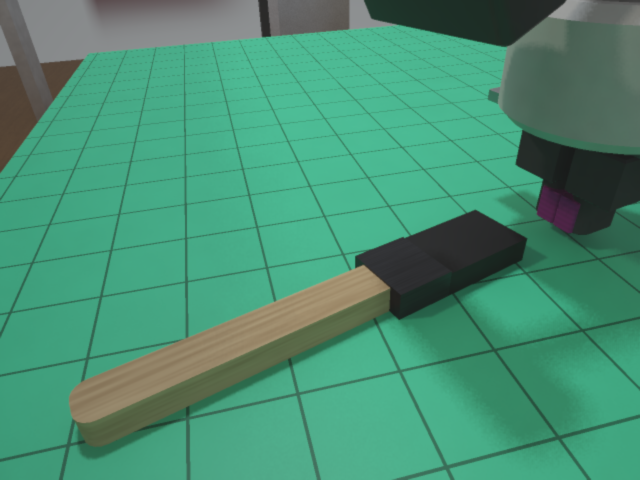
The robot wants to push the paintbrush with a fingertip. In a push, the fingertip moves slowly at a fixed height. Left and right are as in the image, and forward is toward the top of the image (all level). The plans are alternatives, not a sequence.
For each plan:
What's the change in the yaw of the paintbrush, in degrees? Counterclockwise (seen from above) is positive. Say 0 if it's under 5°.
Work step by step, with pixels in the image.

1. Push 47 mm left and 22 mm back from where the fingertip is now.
Center of mass: (354, 296)
Path: (571, 217) to (486, 246)
The line of the push goes through the center of mass.
That leaves almost no lever to turn it.
Answer: 0

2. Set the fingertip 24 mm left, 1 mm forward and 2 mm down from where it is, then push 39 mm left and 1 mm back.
Center of mass: (354, 296)
Path: (520, 221) to (440, 225)
Looking along the push, its line passes 49 mm right of the center of mass.
Pushing on the right turns it counterclockwise.
Answer: 9
